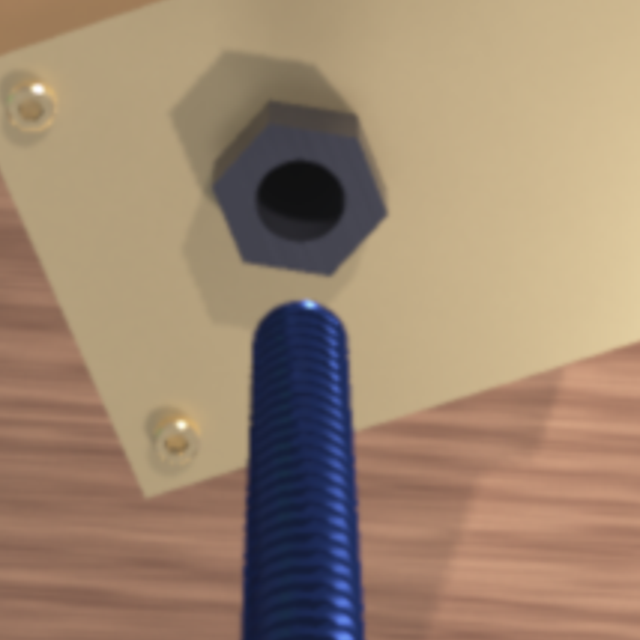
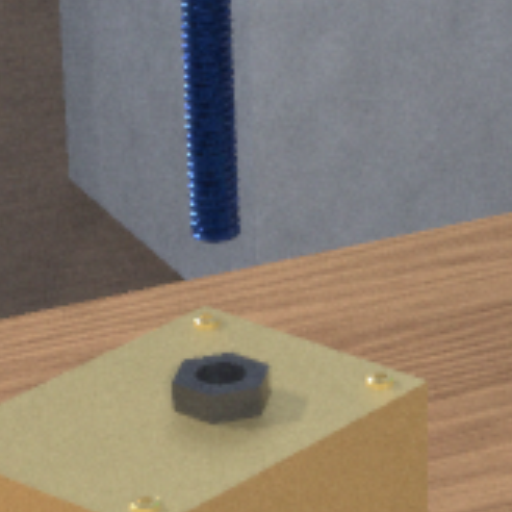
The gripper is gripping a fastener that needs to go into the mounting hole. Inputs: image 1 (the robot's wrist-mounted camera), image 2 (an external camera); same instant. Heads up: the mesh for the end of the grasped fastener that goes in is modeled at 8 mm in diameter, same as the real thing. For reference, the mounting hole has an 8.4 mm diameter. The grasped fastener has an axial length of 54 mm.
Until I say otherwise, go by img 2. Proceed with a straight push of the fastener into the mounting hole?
Yes. It's lined up and straight, so push it straight in.
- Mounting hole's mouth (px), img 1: (300, 201)
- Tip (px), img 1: (300, 341)
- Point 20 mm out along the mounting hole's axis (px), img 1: (299, 313)
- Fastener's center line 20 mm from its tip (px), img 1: (301, 492)
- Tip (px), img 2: (215, 234)
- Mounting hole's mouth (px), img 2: (221, 373)
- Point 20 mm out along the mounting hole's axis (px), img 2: (217, 258)
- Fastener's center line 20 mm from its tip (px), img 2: (210, 114)
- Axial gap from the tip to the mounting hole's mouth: 24 mm
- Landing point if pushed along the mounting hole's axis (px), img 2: (220, 373)
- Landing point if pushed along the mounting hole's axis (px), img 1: (300, 201)
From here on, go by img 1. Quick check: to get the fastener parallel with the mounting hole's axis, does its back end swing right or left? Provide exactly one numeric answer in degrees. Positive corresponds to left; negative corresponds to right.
0
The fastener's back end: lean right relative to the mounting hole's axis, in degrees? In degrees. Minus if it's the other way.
0
